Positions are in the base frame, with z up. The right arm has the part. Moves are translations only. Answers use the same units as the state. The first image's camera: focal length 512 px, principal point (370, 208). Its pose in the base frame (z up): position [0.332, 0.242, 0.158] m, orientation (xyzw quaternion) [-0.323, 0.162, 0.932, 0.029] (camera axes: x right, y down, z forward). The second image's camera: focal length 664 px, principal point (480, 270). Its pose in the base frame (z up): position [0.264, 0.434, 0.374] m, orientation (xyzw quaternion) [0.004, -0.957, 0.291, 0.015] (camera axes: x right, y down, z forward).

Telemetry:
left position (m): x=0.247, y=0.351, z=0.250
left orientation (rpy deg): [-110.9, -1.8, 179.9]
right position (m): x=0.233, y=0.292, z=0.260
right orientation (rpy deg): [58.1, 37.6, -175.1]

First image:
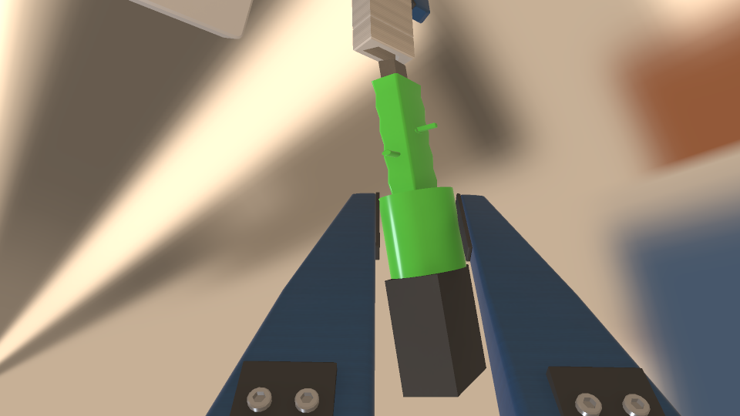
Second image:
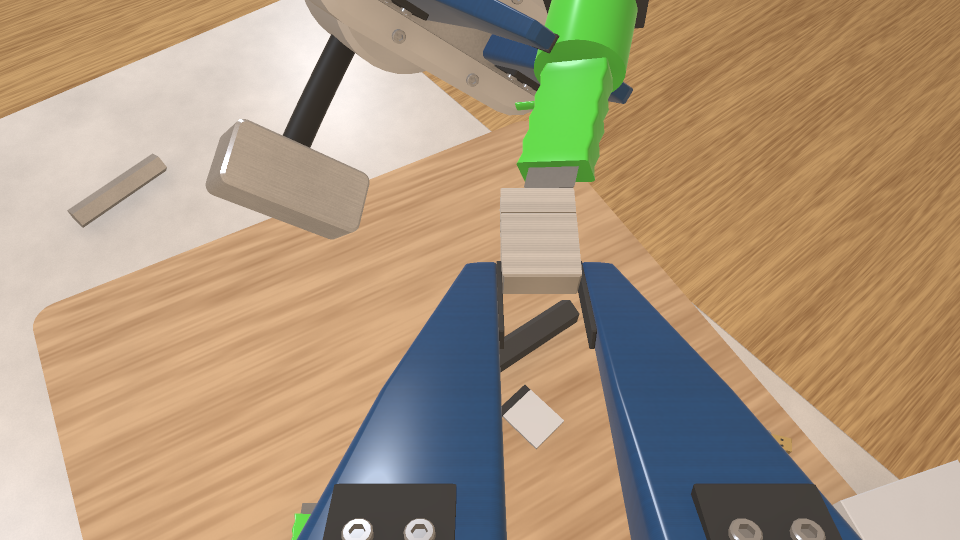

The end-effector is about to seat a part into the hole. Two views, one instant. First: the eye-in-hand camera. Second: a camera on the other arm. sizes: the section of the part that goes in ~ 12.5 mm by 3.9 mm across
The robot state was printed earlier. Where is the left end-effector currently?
x=0.247, y=0.351, z=0.250
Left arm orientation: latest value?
[-110.9, -1.8, 179.9]
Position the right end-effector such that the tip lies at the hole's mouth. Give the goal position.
x=0.237, y=0.294, z=0.260
